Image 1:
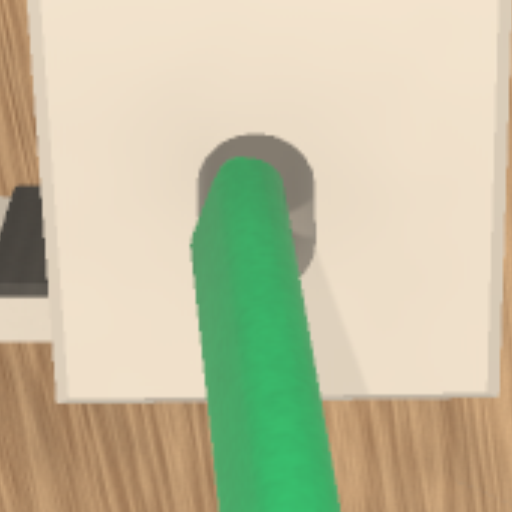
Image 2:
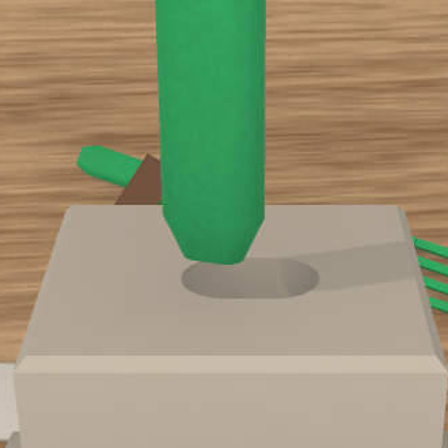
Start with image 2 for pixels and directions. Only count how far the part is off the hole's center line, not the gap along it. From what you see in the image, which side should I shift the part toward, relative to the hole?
The right
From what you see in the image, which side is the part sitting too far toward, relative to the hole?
The left
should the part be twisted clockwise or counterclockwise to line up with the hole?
counterclockwise
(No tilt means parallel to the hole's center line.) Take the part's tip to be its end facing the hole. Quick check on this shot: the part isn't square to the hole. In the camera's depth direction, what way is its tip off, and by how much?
Toward the camera, 4°
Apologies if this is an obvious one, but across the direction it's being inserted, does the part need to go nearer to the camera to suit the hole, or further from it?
further
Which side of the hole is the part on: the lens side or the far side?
the lens side
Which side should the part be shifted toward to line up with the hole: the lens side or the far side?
the far side
